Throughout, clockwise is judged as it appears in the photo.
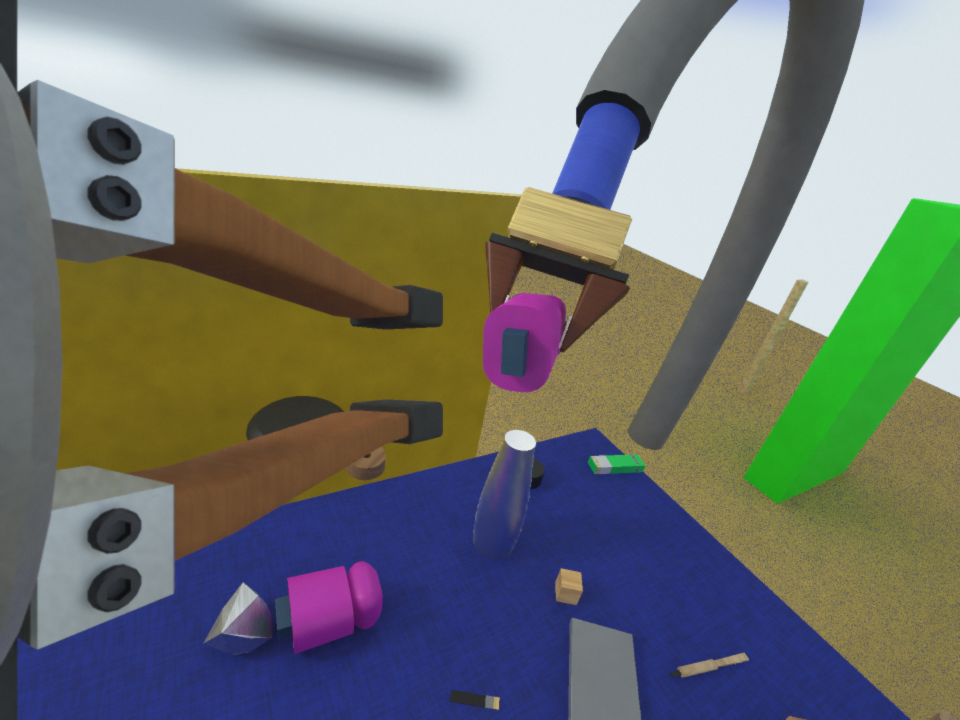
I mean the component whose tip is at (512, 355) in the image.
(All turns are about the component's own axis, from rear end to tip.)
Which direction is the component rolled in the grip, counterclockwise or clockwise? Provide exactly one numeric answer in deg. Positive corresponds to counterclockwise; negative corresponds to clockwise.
13
